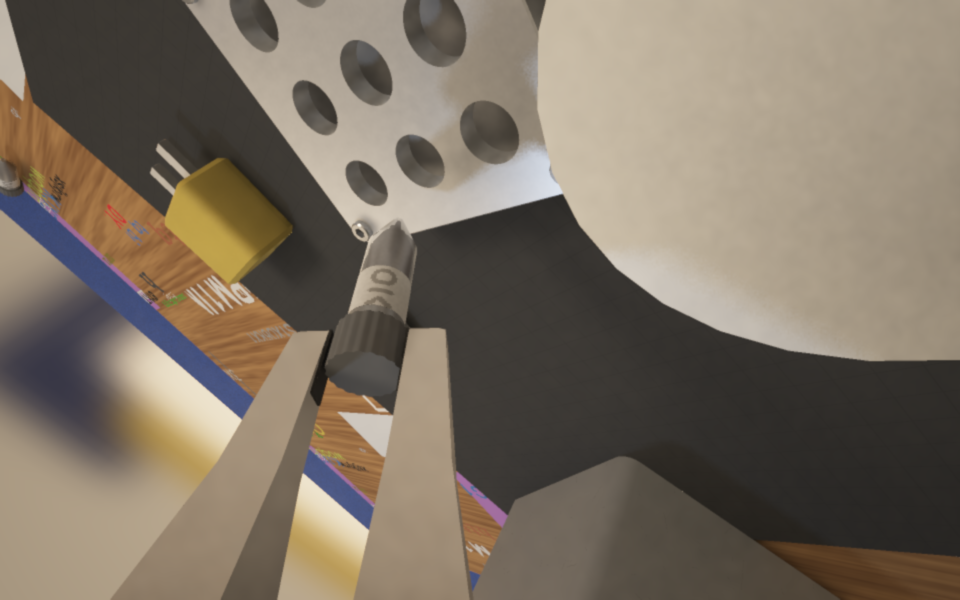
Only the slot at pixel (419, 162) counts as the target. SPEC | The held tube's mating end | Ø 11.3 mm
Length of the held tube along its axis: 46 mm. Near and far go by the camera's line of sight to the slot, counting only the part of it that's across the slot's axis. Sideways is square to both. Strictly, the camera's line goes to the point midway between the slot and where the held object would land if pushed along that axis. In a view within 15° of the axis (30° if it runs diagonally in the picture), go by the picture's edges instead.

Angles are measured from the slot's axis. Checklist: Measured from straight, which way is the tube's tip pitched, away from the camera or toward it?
The tip is pitched 20° away from the camera.
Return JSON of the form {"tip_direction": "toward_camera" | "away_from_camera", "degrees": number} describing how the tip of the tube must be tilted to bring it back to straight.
{"tip_direction": "toward_camera", "degrees": 20}
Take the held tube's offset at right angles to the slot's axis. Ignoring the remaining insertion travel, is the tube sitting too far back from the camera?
Yes.
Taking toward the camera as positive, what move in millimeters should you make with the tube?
9.1 mm
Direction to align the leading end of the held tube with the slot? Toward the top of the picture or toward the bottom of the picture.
up
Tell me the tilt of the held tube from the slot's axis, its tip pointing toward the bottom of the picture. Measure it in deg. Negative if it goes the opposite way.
-18
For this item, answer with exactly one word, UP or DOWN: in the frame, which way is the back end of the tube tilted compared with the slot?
DOWN
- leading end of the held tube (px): (398, 222)
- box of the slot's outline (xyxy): [395, 134, 444, 187]
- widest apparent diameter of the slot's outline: 60 px
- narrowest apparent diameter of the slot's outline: 40 px
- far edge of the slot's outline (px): (406, 176)
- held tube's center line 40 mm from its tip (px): (370, 350)
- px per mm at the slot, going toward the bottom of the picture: 4.3
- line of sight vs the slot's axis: 46 degrees
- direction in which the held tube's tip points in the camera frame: [0.02, -0.72, 0.70]
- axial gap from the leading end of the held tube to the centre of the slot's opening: 10.3 mm
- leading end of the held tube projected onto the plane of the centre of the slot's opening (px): (420, 200)
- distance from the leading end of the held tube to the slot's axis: 11.4 mm
